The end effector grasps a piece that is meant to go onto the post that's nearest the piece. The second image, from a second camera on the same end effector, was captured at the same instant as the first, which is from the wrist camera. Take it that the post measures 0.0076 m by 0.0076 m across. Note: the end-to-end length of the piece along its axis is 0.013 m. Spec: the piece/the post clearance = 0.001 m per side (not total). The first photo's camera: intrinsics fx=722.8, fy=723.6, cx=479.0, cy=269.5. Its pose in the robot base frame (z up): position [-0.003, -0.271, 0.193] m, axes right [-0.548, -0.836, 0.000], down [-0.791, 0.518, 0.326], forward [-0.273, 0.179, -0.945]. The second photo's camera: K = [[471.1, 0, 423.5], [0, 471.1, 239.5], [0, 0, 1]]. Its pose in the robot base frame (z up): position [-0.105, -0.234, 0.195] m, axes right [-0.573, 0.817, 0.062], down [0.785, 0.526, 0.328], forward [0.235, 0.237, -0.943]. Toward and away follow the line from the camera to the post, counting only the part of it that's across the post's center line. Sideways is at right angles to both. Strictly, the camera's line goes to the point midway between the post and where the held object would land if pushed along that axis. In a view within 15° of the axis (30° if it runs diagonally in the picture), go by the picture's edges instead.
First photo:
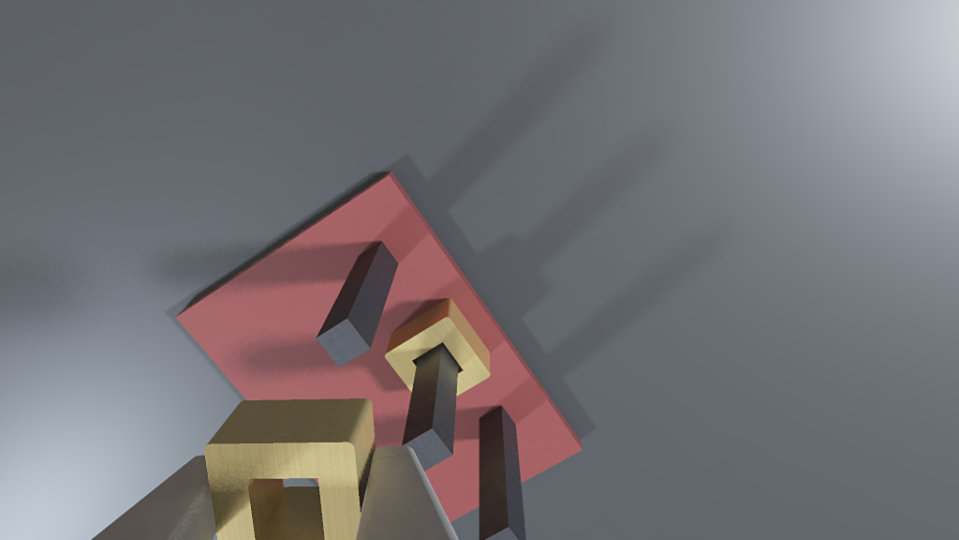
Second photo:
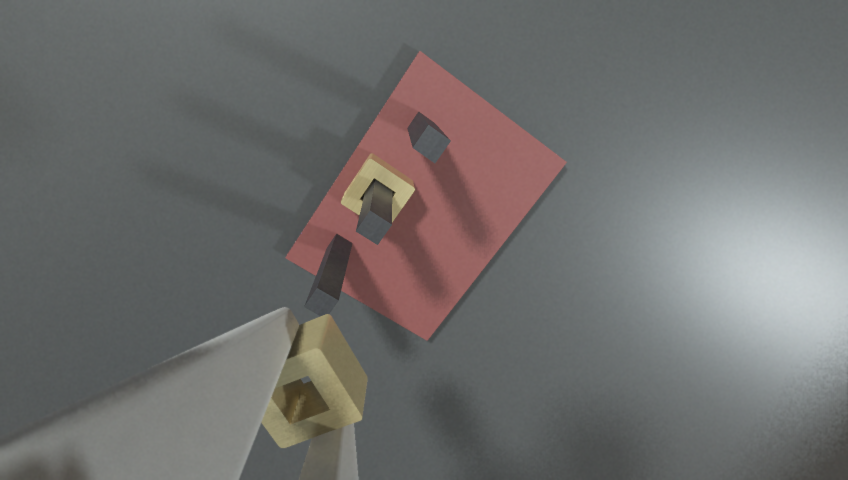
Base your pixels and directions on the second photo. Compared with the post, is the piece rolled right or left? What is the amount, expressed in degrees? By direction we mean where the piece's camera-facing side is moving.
Right, 31°

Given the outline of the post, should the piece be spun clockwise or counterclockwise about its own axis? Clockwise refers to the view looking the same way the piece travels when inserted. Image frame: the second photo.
Counterclockwise

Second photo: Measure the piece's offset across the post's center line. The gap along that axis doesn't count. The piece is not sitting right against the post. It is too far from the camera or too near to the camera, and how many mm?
Too near to the camera, by 3.0 mm.

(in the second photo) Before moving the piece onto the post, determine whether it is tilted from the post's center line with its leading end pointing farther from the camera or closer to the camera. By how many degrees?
Closer, 4°

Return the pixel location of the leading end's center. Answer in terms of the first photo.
(311,458)

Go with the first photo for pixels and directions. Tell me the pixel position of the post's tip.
(343,343)

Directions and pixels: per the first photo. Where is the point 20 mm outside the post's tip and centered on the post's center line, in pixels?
(322,393)

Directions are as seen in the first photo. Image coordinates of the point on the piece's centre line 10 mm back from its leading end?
(293,496)

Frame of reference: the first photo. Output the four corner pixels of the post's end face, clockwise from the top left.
(315,338), (347,318), (370,348), (339,367)

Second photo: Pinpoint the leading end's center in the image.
(311,361)

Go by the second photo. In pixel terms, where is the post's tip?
(321,303)

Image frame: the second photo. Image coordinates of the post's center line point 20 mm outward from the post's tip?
(310,338)

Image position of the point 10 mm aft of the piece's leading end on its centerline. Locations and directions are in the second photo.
(302,390)

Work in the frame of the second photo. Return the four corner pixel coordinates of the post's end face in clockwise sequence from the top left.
(316,287), (338,300), (325,319), (303,307)

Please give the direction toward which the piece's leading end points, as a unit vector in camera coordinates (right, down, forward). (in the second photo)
[-0.02, -0.38, 0.93]

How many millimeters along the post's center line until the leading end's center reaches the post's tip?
34.3 mm

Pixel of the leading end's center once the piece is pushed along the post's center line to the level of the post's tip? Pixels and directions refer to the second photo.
(330,296)

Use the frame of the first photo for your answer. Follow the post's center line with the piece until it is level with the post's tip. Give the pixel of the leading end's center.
(349,359)
